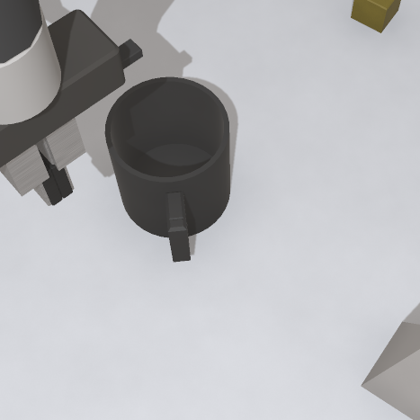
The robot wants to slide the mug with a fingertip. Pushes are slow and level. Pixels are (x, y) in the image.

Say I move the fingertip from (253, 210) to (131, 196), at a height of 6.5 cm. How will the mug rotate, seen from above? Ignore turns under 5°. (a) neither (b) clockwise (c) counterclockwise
b
